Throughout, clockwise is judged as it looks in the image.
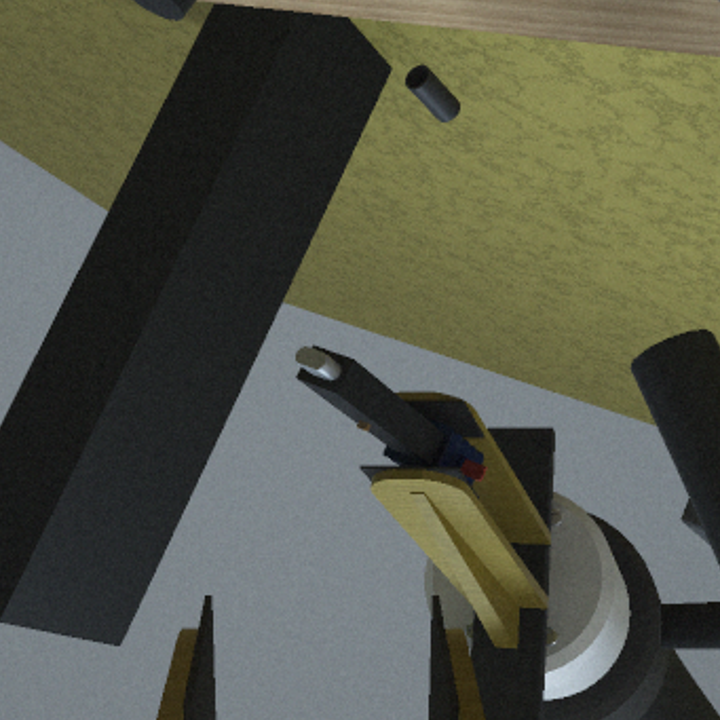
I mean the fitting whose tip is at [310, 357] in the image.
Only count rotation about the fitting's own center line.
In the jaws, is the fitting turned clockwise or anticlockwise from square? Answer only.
Clockwise
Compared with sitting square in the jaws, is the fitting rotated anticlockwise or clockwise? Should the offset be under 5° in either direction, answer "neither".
Clockwise
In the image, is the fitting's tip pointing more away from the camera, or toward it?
Toward
